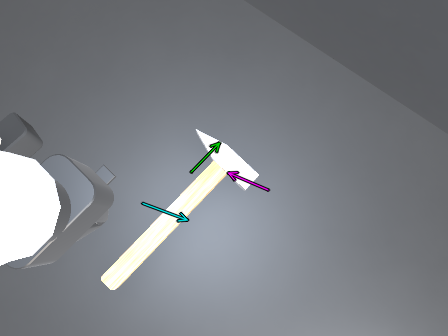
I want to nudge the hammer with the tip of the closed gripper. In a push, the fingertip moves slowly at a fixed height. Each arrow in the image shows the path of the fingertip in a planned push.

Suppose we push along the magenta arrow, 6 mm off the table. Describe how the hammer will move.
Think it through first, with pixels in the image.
The push goes from (268, 190) to (228, 173).
In the image, it goes mostly left.
The center of mass is at (221, 169).
The push's line passes through the center of mass.
Pushing left, through the center of mass, slides it with almost no turn.
Answer: It slides along with almost no turn.
